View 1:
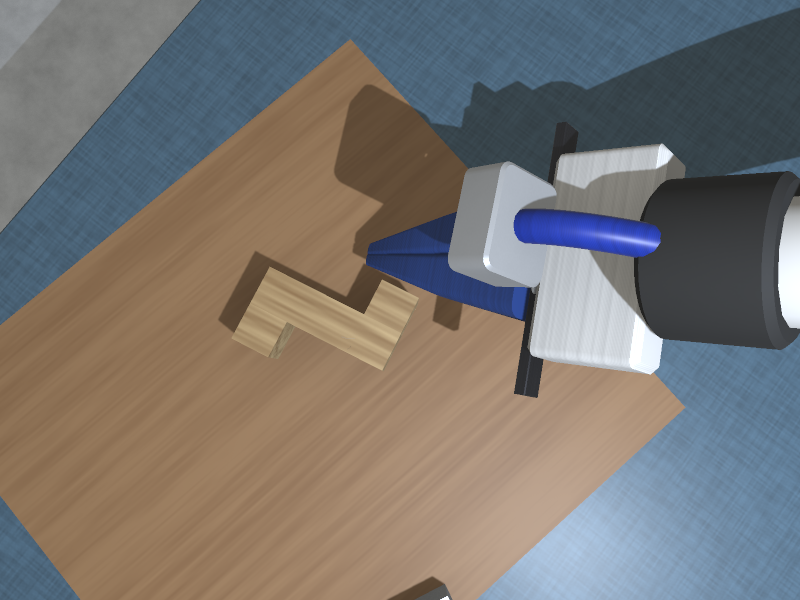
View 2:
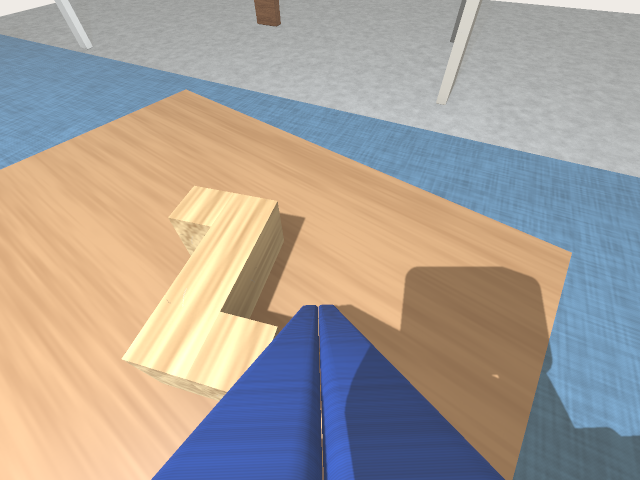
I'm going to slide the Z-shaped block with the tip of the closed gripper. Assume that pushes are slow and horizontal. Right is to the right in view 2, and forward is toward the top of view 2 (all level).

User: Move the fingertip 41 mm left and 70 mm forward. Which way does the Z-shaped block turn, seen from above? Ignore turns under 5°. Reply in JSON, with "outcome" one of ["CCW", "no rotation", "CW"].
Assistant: {"outcome": "CCW"}
